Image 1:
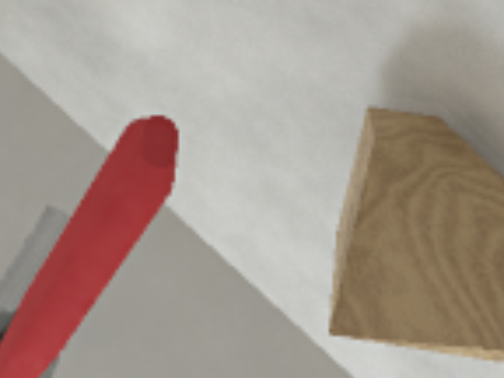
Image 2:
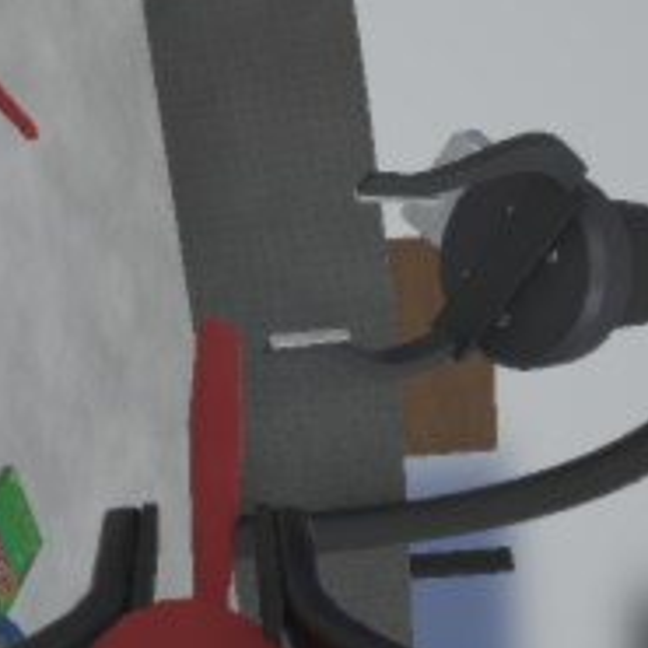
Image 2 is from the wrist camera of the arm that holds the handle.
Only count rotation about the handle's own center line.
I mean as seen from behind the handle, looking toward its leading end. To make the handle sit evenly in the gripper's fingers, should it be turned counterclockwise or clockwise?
Counterclockwise
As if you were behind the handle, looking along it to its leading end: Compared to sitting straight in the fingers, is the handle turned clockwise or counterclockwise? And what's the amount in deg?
Clockwise, 21°
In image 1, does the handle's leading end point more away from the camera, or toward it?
Toward
